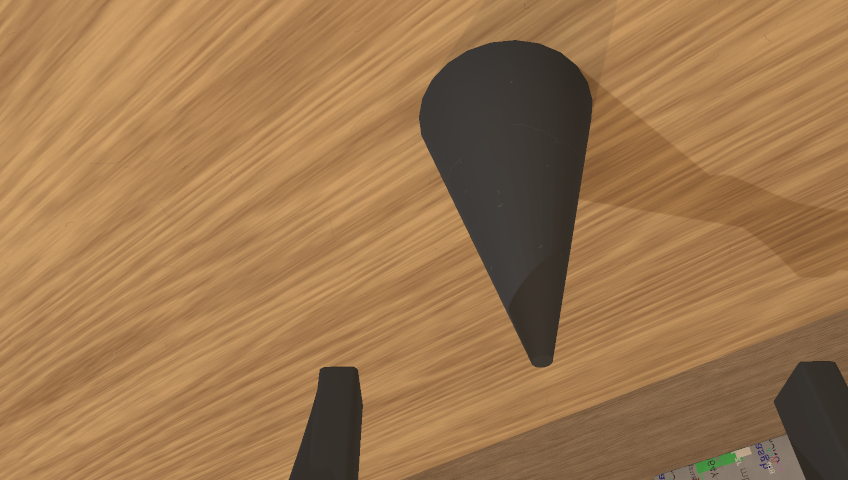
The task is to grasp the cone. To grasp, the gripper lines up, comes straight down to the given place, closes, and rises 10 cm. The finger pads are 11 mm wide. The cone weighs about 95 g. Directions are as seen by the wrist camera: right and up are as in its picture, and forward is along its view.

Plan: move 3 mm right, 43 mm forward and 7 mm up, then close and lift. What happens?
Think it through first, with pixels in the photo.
Open fingertips: [388, 324] and [707, 320]
Their height above the table: 91 mm
Way in: clear.
The fingers overlap it by 11 mm from their tips.
Width at the pads: 10 mm
Once gripped, the pads press on it about 15° from head-on.
Weight: about 95 g
Center of mass: [512, 169], 1 mm horizontally from the middle of where it's gripped
The pads can hold that.
Answer: It's held firmly, and lifts cleanly.

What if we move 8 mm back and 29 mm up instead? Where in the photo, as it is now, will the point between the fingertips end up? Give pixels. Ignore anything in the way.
[582, 229]

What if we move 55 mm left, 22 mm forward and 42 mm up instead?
[303, 176]

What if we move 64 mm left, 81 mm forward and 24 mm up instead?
[308, 252]

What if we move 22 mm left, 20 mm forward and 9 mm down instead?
[454, 406]

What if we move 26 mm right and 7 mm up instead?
[705, 345]

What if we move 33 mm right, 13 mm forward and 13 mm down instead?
[713, 434]
